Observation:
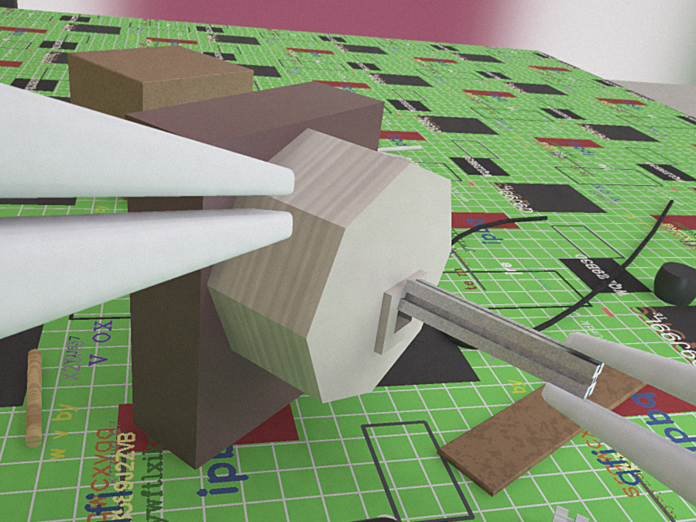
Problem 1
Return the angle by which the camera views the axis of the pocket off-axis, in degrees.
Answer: 67 degrees

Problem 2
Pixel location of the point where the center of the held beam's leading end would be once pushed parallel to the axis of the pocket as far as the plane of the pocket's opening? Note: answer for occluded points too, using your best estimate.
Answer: (408, 293)

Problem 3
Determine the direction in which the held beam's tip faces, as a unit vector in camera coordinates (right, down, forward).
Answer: [-0.78, -0.36, 0.50]

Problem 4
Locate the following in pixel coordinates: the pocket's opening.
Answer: (405, 313)

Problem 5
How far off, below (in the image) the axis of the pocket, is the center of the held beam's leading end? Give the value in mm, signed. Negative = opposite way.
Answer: -6.2

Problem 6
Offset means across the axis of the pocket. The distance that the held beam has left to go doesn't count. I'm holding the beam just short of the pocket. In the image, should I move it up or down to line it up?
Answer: down

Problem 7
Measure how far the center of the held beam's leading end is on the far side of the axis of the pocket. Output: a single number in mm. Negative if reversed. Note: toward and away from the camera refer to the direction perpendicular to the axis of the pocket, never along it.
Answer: -4.5

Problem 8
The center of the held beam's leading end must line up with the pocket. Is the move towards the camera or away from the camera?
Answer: Away

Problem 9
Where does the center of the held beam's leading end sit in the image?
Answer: (409, 293)

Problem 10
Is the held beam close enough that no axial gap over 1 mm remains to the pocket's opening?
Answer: Yes

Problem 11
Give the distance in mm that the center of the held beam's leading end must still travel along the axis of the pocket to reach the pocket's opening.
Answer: 0.2 mm

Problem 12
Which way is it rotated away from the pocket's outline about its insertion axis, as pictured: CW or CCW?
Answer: CW

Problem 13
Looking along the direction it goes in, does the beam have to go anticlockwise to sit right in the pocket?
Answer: Yes

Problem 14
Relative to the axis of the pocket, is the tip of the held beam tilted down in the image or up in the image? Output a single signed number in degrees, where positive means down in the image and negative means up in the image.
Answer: -1

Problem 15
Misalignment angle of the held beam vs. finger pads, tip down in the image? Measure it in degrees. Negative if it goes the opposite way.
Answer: 0

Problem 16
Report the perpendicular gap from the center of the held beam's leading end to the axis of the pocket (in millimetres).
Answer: 7.7 mm
